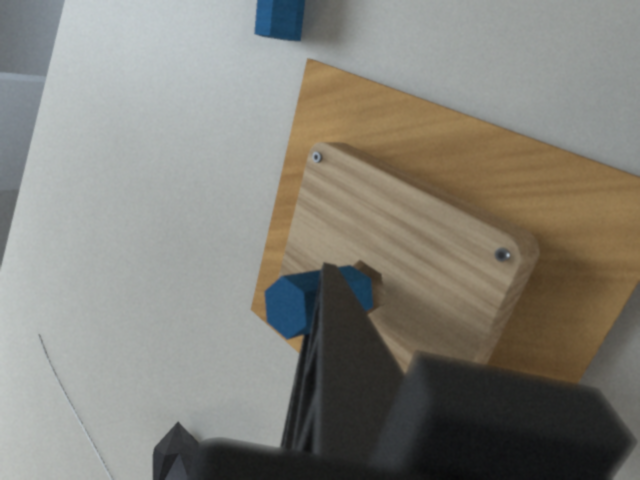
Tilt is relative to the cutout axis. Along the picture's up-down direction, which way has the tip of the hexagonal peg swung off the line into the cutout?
Downward
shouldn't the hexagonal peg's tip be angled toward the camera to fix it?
yes
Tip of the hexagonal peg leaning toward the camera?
No
